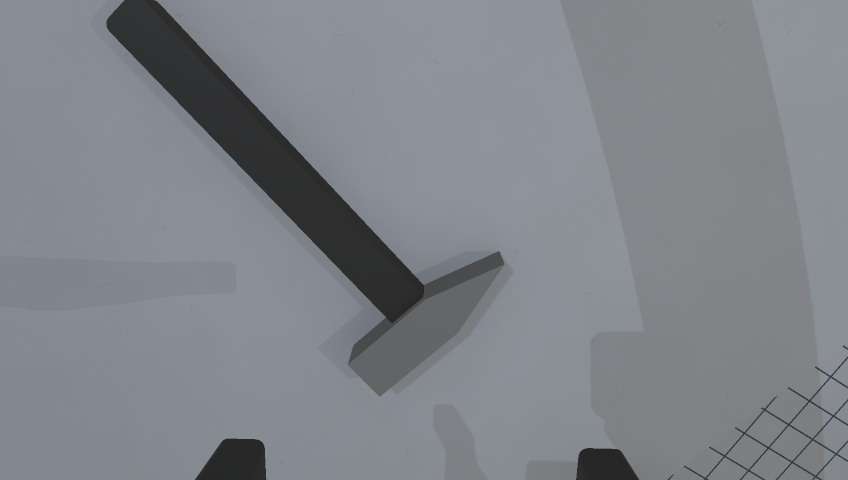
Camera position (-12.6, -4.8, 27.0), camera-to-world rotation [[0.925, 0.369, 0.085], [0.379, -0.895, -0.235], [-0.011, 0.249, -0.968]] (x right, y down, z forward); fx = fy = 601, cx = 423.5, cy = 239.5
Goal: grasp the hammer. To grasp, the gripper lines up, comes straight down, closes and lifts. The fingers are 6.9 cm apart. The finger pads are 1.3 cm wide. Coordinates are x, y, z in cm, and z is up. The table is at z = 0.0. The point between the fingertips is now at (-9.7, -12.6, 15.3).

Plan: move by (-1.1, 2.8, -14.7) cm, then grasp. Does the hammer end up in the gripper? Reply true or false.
false
